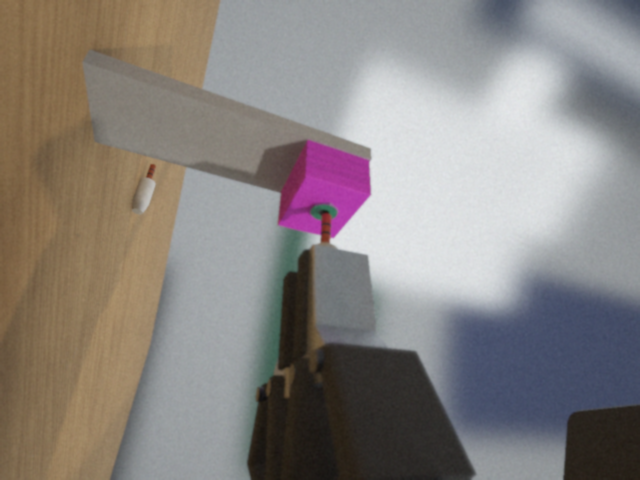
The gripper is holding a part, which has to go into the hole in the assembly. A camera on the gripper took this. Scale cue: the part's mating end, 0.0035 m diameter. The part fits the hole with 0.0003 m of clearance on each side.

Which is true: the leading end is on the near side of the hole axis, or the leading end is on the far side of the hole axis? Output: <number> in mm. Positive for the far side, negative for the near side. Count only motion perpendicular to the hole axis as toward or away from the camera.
-2.3

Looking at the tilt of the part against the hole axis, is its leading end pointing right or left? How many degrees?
right, 1 degree

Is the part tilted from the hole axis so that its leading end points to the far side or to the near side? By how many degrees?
far side, 2 degrees

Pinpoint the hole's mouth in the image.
(324, 212)

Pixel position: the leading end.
(326, 215)

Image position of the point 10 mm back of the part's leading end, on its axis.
(325, 239)

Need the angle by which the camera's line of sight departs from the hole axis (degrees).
54 degrees

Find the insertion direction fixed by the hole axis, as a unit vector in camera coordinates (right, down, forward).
[0.01, -0.86, 0.51]

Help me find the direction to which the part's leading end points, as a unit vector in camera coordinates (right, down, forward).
[0.03, -0.84, 0.54]

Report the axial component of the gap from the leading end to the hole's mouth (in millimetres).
2.8 mm

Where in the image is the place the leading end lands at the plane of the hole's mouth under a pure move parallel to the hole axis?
(326, 208)

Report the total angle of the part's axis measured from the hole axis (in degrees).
2 degrees
